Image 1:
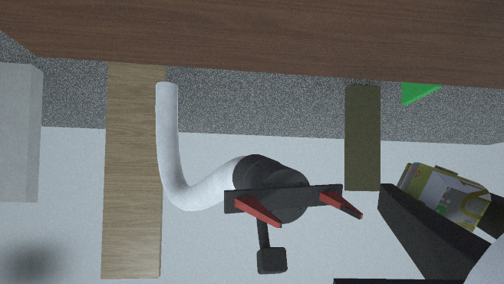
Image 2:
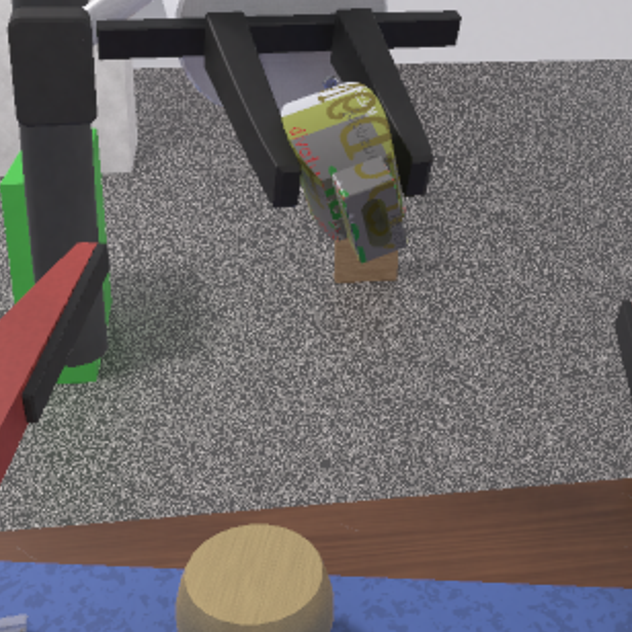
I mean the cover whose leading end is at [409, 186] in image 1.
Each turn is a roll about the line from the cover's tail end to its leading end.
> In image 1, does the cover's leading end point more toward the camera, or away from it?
away
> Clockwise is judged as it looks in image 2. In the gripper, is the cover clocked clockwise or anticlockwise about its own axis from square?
anticlockwise
